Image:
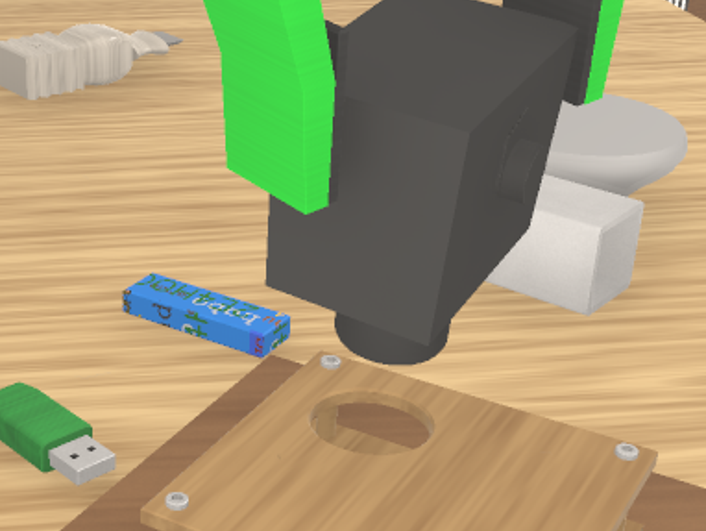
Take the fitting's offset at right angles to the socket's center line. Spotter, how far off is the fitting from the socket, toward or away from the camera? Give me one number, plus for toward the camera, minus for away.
+5.9 mm
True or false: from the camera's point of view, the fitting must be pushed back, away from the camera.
True
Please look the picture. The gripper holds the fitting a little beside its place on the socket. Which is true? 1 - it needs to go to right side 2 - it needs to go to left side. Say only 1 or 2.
2
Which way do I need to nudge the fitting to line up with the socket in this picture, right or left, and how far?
Left, 2.5 mm
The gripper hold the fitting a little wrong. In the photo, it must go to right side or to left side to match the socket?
Left side
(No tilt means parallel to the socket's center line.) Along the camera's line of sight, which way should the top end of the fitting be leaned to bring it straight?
Away from the camera
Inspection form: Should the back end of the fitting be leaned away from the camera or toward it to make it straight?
The back end should be leaned 7° away from the camera.
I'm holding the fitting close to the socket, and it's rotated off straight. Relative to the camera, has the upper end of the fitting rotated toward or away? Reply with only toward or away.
toward
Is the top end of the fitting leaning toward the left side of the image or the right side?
Right side
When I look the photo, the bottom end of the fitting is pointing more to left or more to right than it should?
left
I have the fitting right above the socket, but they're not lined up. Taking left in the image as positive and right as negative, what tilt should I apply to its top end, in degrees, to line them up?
3°
